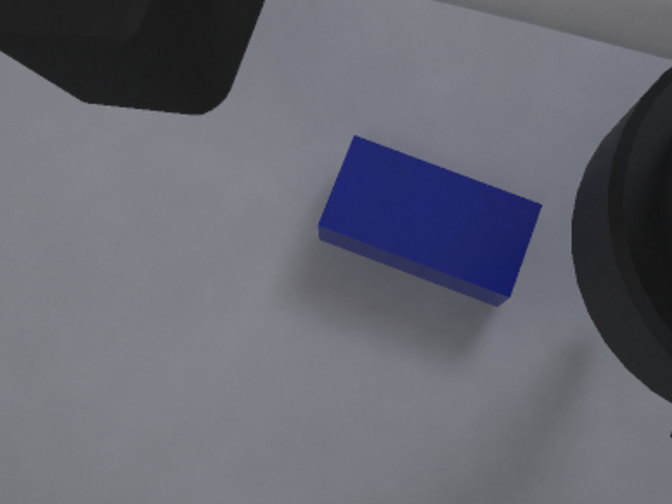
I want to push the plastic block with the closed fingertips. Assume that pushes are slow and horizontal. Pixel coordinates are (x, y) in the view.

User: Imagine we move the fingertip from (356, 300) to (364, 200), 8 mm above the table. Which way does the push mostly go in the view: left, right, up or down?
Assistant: up

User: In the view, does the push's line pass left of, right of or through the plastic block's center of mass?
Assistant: Left of it

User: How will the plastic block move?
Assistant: It slides, and turns clockwise by about 35° (seen from above).
